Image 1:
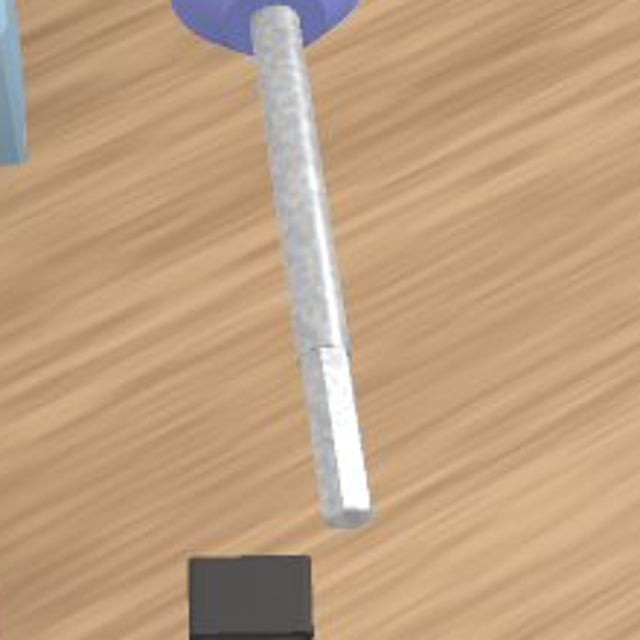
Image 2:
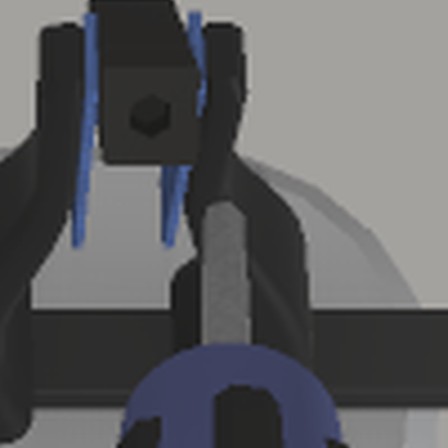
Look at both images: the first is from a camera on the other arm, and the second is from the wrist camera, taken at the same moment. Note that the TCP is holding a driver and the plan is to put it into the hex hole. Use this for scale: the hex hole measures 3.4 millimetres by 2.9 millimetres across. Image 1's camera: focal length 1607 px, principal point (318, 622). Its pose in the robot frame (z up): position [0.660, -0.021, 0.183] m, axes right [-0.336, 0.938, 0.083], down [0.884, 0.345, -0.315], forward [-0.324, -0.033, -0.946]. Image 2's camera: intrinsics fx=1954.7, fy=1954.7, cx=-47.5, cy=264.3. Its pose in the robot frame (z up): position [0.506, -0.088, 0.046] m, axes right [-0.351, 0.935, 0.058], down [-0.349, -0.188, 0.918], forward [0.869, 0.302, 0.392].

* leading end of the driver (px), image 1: (349, 520)
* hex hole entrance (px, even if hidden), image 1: (249, 580)
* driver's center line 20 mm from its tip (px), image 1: (302, 210)
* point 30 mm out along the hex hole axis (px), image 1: (241, 157)
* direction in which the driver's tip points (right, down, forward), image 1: [0.13, 0.93, -0.33]
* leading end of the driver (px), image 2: (222, 219)
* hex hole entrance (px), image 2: (150, 116)
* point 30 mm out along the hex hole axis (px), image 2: (189, 262)
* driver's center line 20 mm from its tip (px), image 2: (226, 326)
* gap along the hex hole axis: 0.3 mm
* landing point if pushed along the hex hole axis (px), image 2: (222, 217)
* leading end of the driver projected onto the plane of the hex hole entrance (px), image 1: (349, 524)
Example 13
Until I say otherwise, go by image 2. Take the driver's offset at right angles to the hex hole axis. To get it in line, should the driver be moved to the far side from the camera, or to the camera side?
To the camera side, 9.2 mm.
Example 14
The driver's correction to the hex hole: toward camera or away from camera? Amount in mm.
Toward camera, 9.2 mm.
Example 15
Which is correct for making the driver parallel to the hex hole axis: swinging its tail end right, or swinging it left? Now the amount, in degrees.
6° right
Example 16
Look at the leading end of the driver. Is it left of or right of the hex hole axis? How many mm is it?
2.9 mm right
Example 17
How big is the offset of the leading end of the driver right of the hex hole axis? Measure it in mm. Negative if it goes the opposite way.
2.9
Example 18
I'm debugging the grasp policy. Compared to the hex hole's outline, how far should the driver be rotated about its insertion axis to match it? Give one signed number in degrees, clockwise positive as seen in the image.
-12°
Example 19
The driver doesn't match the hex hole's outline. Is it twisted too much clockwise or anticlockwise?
clockwise
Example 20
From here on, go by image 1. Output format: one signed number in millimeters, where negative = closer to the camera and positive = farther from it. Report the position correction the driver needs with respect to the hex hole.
7.7
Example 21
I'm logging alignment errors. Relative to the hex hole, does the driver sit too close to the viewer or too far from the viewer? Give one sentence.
It sits too close to the viewer.
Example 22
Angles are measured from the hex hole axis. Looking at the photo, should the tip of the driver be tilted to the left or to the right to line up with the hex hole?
To the left.
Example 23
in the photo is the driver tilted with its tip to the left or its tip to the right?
right
